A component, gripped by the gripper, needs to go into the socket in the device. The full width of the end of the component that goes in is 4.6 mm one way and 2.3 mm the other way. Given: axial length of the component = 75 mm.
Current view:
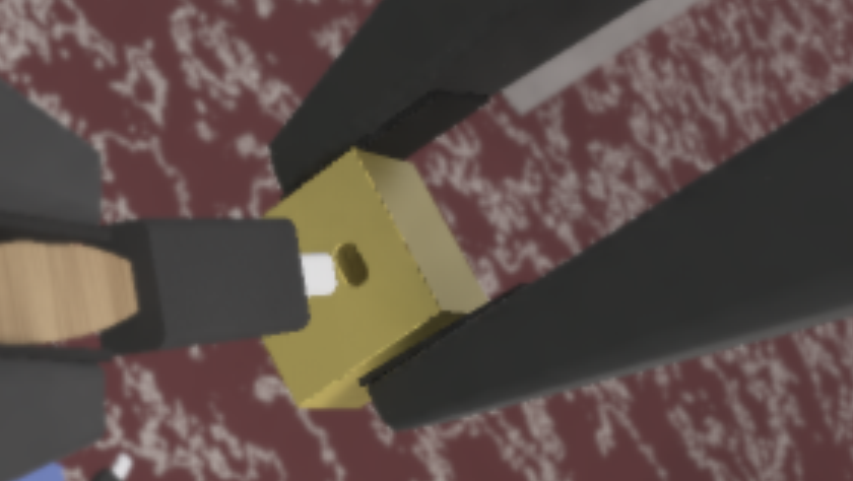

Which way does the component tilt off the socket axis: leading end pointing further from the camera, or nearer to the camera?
further
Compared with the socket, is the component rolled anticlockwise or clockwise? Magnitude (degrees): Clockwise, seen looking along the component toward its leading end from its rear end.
clockwise, 23.2 deg
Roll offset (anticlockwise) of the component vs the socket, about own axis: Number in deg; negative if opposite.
-23.2
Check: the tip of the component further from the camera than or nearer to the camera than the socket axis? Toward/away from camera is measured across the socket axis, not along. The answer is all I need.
nearer
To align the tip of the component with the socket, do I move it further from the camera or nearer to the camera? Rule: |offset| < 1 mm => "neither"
further
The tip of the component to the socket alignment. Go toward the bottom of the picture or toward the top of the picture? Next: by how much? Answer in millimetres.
up, 1 mm
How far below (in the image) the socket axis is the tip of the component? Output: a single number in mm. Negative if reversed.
1
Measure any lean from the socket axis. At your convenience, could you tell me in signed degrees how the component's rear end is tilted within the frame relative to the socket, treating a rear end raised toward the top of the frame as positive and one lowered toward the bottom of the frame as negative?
-5.0°
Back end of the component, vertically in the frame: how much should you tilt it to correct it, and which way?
5.0°, up
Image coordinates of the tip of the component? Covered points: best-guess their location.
x=325, y=273
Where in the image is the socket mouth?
x=350, y=264
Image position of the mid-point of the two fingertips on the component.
x=54, y=298
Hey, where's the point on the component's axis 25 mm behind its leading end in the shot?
x=216, y=281
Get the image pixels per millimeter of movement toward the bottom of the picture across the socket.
8.9
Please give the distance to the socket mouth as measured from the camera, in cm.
20.9 cm
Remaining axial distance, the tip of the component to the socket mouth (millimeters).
8 mm
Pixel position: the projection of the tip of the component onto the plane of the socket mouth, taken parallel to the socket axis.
x=360, y=278
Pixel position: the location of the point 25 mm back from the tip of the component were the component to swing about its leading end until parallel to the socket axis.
x=206, y=257
